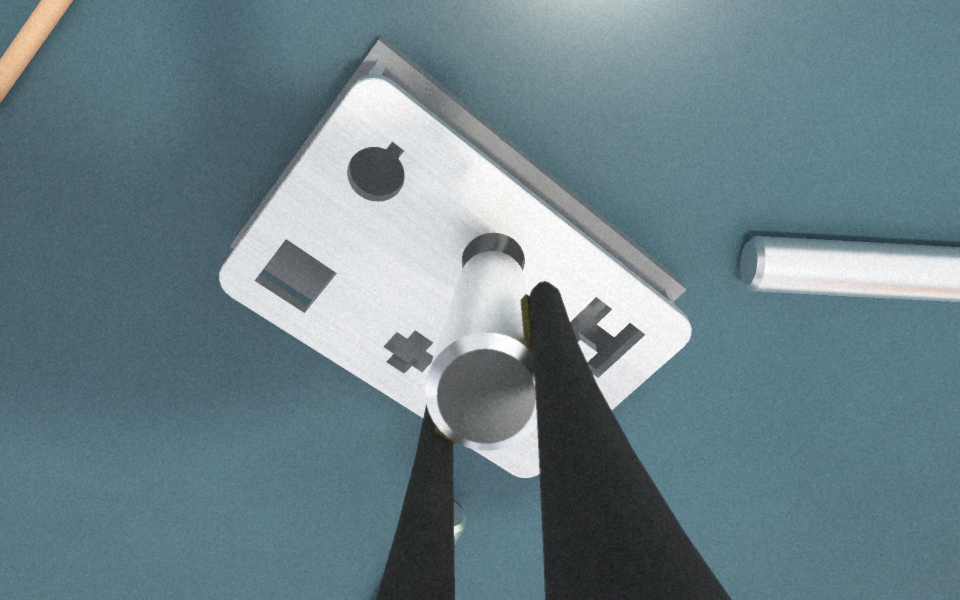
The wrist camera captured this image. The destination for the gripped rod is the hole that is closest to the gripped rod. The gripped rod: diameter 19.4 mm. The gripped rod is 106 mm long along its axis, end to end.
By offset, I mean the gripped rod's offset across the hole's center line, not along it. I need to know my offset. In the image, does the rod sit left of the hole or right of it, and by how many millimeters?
Left of it, 0.6 mm

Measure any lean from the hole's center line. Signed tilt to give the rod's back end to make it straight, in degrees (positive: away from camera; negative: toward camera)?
+18°

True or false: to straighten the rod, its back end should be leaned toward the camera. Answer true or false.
false

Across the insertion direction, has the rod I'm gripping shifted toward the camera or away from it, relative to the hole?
It has shifted away from the camera.

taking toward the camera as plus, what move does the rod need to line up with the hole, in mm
+0.7 mm
